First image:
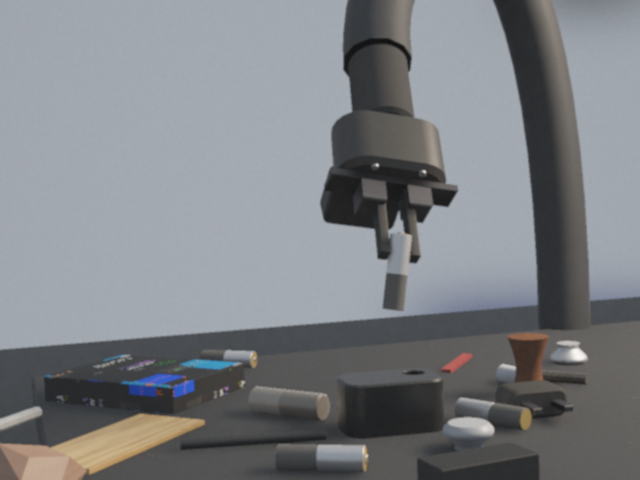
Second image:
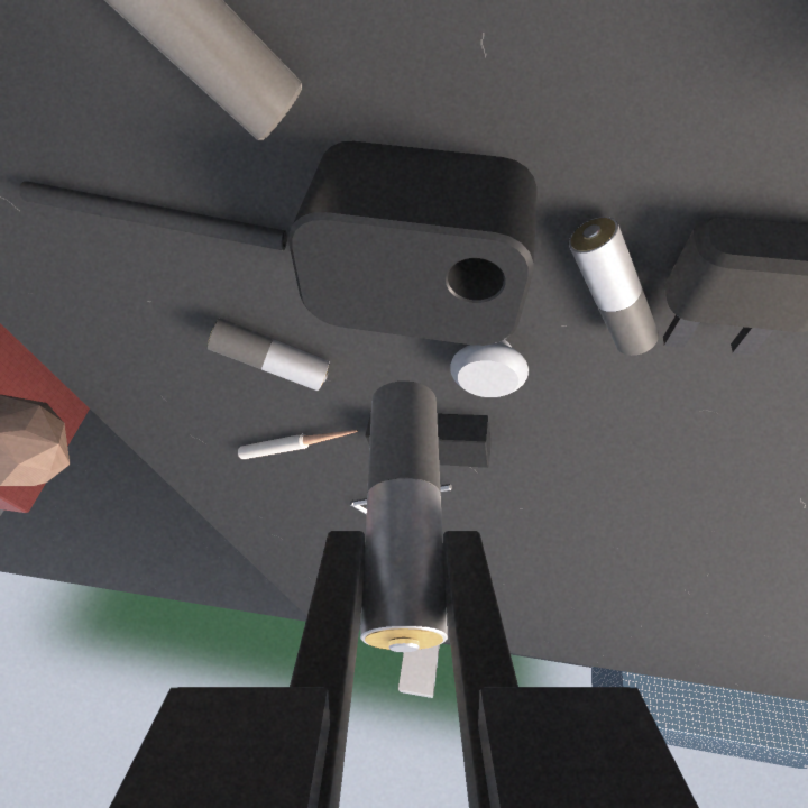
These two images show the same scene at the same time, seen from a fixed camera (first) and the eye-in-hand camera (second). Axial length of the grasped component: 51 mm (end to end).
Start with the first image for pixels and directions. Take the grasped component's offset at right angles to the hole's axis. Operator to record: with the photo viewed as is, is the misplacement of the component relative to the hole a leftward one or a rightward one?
Leftward
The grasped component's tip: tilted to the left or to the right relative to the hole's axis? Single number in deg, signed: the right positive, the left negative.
-7.7
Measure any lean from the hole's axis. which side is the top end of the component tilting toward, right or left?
right
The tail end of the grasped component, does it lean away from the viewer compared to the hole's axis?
Yes
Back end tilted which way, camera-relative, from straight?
Away from the camera.
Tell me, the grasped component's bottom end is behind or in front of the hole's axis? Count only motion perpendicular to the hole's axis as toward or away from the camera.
In front
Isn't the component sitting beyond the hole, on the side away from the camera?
No
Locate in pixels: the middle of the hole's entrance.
[413, 372]
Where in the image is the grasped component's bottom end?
[392, 310]
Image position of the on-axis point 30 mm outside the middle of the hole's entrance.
[412, 327]
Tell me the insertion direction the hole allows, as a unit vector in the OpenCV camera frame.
[0.03, 1.00, 0.06]
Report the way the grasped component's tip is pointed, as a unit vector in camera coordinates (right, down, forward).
[-0.11, 0.99, -0.05]
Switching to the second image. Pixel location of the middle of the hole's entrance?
[475, 281]
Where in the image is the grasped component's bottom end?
[404, 400]
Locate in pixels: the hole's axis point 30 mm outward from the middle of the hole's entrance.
[463, 370]
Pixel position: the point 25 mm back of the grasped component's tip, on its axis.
[404, 502]
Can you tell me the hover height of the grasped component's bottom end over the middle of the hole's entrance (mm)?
42.1 mm
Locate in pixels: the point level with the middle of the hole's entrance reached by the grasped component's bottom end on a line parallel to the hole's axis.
[430, 270]
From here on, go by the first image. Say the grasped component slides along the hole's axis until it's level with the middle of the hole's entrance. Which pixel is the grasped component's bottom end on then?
[394, 373]
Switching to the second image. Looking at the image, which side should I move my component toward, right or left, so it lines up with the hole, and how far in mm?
Right, 12.3 mm
